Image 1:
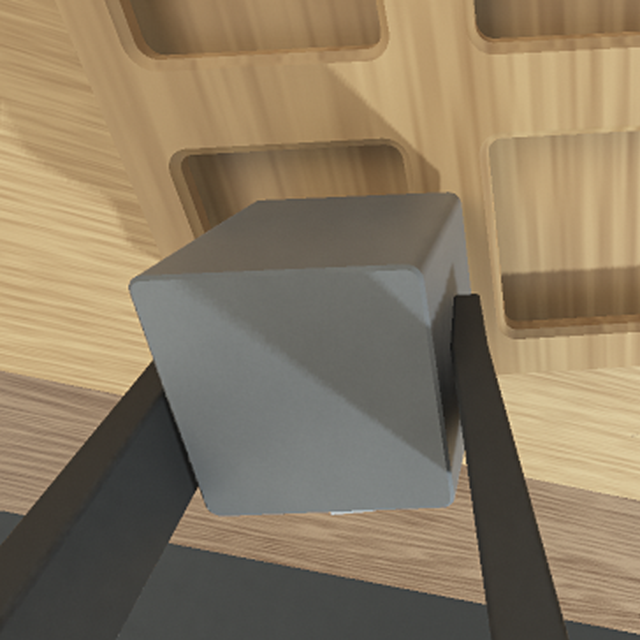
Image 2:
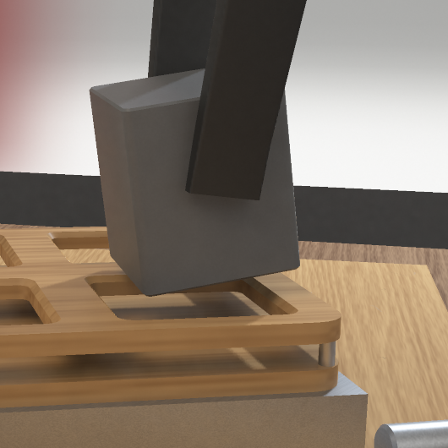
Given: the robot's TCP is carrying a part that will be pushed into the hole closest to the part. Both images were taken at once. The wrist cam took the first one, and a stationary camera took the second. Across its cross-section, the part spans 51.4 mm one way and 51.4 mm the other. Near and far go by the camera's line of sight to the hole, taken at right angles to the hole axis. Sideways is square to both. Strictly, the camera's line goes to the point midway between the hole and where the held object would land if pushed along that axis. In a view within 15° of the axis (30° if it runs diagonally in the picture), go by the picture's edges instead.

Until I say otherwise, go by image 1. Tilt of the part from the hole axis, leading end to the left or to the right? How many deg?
Right, 6 degrees
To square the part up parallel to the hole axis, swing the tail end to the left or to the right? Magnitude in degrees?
Right, 6 degrees
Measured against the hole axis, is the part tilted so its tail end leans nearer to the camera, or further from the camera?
Nearer
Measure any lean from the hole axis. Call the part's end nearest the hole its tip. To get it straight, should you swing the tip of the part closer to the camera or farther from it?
closer
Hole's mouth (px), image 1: [315, 256]
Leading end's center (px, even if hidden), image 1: [372, 297]
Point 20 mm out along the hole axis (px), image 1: [297, 293]
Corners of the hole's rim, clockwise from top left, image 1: [172, 158], [399, 146], [432, 338], [243, 349]
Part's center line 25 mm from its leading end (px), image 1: [349, 334]
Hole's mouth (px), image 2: [186, 293]
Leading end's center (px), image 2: [201, 262]
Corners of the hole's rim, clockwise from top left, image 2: [88, 277], [240, 272], [295, 312], [124, 318]
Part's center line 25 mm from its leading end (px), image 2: [193, 189]
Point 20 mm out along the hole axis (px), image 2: [188, 232]
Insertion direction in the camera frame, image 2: [-0.01, 0.98, 0.20]
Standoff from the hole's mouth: 6.9 mm
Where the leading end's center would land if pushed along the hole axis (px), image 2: [200, 282]
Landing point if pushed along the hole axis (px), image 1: [376, 284]
